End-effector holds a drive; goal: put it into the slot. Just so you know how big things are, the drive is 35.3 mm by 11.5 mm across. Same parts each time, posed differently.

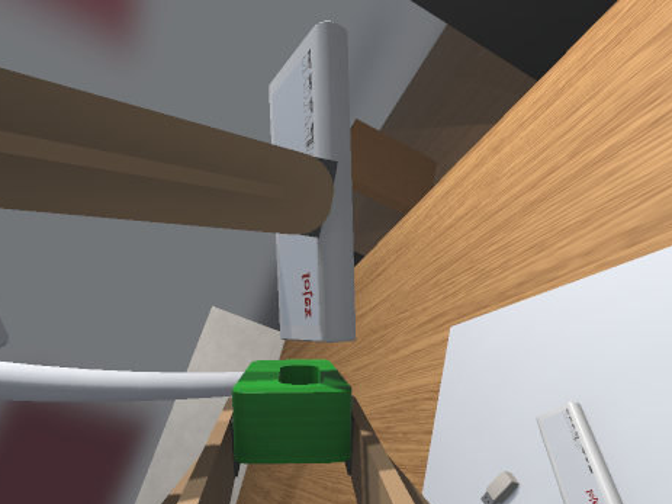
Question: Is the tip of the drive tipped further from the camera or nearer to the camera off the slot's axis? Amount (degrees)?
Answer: Nearer, 1°
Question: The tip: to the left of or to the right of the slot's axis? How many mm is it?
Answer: Right, 5.3 mm
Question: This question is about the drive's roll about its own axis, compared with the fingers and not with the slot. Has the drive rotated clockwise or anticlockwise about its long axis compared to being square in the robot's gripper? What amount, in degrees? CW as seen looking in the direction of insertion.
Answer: Anticlockwise, 29°
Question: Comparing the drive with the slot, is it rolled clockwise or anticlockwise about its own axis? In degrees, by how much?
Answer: Anticlockwise, 30°
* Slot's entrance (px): (300, 373)
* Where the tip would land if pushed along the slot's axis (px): (315, 378)

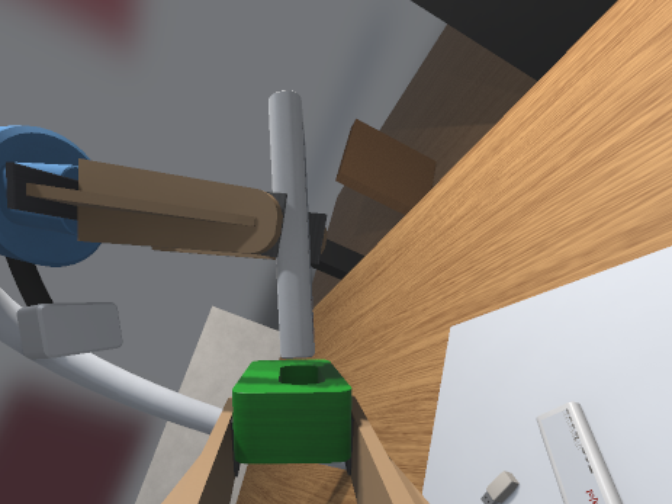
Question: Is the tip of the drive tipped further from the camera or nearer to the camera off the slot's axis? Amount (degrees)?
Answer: Nearer, 5°
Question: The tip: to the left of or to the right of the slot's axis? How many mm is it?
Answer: Left, 0.3 mm
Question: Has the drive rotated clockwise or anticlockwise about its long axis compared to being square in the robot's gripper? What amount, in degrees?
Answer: Anticlockwise, 22°
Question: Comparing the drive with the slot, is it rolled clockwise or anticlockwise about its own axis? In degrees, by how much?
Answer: Clockwise, 5°
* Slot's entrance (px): (300, 373)
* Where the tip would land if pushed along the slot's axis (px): (299, 371)

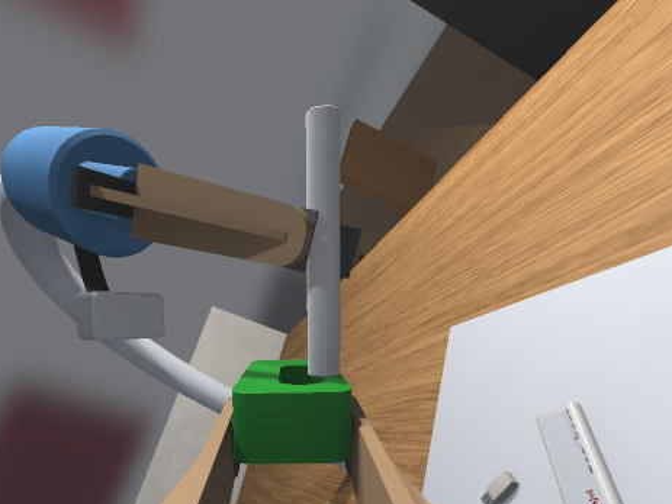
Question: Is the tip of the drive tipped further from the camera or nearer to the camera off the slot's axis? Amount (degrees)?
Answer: 0°
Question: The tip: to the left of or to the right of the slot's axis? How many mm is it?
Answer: Right, 9.6 mm
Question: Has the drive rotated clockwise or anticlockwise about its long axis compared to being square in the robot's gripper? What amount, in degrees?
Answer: Anticlockwise, 28°
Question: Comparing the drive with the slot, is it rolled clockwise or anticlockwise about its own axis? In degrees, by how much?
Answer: Clockwise, 9°
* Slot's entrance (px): (300, 373)
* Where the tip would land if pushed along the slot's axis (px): (325, 369)

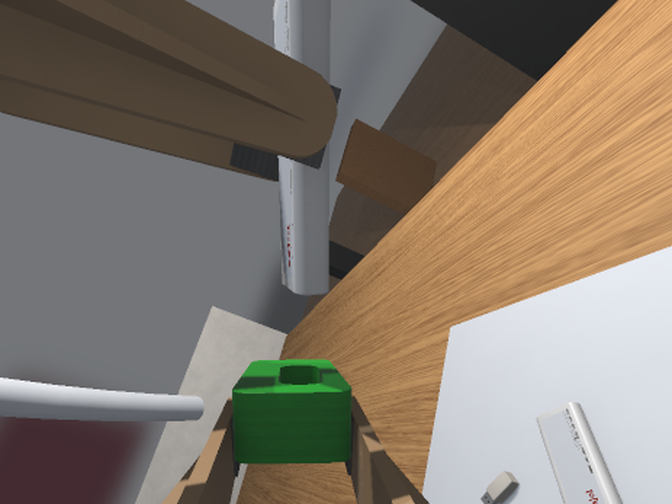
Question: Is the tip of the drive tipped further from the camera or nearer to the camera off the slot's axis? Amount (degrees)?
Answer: Further, 11°
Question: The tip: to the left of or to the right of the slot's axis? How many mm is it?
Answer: Right, 1.3 mm
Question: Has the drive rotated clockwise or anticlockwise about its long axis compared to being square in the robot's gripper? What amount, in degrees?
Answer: 0°
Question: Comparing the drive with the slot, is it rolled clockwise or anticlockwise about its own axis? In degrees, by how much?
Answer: Anticlockwise, 9°
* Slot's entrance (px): (300, 373)
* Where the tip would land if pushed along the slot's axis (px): (303, 373)

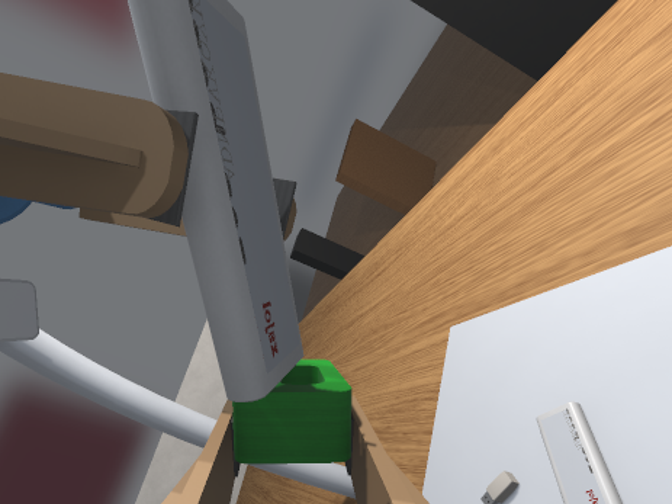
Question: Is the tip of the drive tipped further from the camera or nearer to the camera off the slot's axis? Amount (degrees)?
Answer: Further, 10°
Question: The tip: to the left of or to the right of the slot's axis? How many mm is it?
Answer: Left, 10.0 mm
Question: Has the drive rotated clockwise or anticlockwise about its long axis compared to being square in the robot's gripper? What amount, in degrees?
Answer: Anticlockwise, 5°
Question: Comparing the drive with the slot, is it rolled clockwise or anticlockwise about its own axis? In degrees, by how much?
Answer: Clockwise, 23°
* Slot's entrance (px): (300, 373)
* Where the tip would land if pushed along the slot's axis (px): (270, 392)

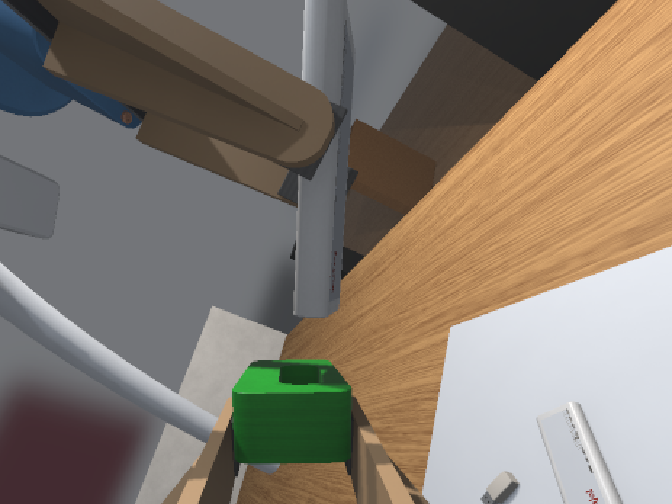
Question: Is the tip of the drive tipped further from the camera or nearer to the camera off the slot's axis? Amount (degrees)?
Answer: Further, 6°
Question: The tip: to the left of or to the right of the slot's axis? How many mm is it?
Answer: Right, 6.8 mm
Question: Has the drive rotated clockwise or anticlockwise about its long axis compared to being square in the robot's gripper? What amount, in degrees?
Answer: 0°
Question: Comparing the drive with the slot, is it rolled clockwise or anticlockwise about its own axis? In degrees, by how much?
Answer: Clockwise, 16°
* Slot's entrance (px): (300, 373)
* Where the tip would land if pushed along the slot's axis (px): (318, 373)
